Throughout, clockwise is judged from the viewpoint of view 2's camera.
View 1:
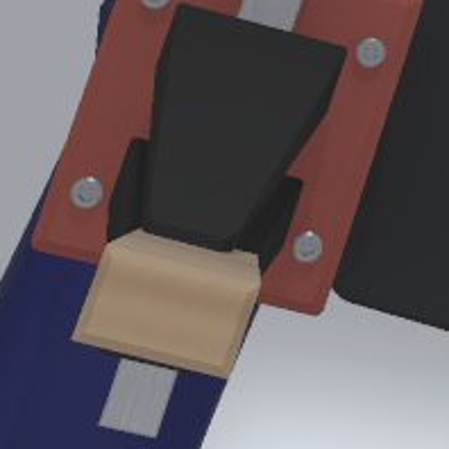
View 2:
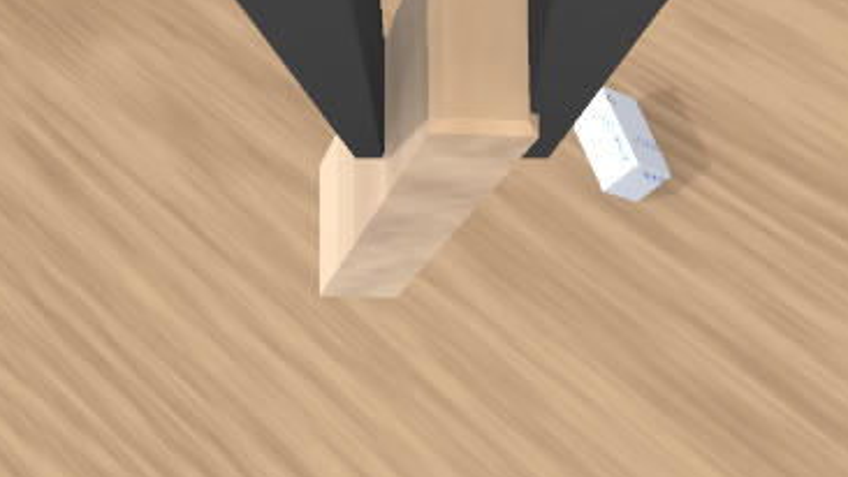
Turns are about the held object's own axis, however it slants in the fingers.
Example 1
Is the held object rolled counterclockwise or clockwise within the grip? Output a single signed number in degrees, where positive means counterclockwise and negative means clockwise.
1

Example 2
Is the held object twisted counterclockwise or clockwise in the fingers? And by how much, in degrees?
1 degree counterclockwise
